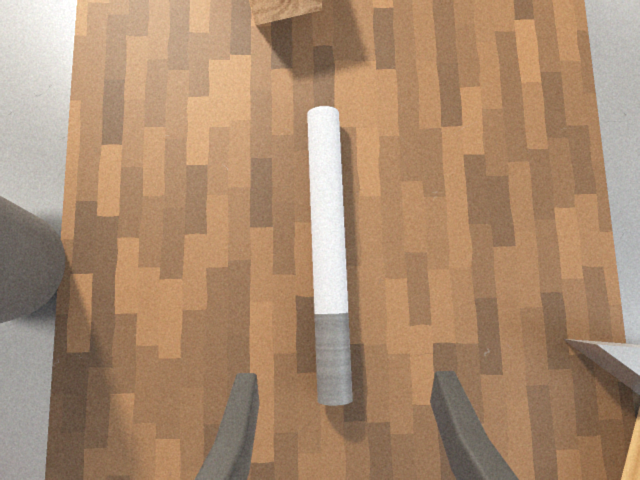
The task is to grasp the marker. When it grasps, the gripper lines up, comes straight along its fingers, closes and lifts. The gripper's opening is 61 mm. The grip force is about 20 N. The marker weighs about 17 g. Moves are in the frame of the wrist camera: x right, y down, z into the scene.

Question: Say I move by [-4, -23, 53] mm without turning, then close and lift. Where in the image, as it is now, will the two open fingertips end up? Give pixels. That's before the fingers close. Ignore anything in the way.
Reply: [266, 300] and [393, 299]

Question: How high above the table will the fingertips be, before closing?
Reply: 7 mm

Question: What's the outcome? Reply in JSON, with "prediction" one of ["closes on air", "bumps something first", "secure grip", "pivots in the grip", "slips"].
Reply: {"prediction": "secure grip"}

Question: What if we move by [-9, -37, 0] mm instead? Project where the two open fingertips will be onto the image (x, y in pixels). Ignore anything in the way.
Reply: [233, 283] and [407, 281]

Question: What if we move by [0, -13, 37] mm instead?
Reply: [270, 330] and [409, 329]
